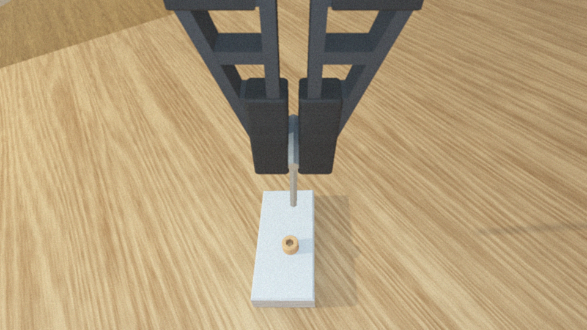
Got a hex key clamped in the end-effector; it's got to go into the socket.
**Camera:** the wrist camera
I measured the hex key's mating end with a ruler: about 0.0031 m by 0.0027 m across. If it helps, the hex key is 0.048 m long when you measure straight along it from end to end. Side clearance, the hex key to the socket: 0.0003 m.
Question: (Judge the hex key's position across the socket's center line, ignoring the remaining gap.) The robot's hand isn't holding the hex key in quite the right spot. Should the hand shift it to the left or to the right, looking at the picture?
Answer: It should shift it to the left.

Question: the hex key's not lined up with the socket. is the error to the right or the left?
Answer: to the right

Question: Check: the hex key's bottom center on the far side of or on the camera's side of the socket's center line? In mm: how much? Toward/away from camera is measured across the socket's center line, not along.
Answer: Far side, 3 mm

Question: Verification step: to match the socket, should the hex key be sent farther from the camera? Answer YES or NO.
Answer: NO

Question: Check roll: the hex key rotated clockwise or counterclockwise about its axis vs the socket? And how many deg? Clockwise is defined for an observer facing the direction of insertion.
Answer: Unclear from this view: probably between 7° clockwise and 30° counterclockwise. A closer look or another angle would help.

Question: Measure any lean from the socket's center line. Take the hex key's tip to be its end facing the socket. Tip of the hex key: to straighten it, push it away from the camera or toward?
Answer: Toward

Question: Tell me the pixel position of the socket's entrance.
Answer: (289, 242)

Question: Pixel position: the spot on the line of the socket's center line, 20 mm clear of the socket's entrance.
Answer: (285, 216)

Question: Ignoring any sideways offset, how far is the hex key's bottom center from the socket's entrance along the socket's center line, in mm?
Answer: 24 mm

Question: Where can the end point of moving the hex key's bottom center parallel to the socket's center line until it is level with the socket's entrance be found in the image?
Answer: (297, 235)

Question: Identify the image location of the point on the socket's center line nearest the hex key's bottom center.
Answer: (284, 211)

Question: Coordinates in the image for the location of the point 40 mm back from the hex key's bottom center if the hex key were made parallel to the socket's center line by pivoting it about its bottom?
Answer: (283, 127)
